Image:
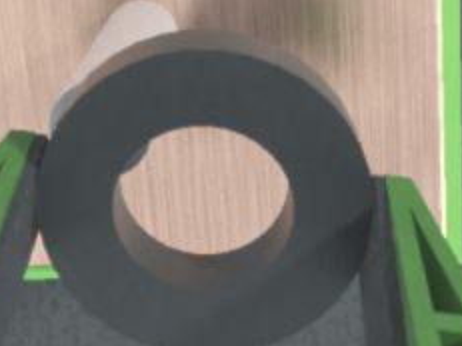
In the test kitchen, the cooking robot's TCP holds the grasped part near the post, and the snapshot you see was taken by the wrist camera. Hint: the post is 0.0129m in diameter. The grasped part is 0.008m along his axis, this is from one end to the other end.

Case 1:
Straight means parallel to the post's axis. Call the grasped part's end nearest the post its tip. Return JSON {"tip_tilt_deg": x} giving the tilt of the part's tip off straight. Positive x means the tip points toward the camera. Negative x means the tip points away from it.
{"tip_tilt_deg": 2}
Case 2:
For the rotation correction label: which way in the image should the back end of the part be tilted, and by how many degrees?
Left, 2°
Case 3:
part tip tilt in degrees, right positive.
-2
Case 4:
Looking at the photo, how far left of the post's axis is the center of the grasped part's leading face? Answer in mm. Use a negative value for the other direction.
-13.5
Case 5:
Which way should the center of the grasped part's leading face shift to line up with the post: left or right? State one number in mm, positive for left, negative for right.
13.5
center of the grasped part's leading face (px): (203, 179)
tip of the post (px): (99, 130)
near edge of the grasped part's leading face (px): (247, 33)
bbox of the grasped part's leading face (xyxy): [48, 28, 362, 315]
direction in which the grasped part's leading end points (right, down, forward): [0.08, -0.29, 0.95]
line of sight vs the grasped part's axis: 25 degrees
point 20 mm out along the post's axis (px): (70, 195)
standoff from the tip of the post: 9.2 mm
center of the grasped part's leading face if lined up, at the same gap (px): (87, 157)
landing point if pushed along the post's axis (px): (207, 150)
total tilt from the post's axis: 3 degrees
